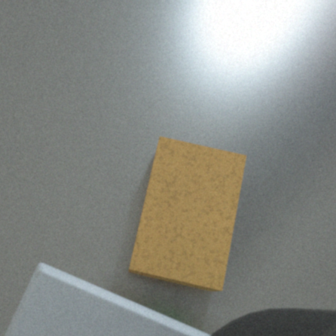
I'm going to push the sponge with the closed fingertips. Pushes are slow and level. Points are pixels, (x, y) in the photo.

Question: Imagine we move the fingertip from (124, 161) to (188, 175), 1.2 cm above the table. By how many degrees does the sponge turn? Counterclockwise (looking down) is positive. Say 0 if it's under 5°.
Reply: -27
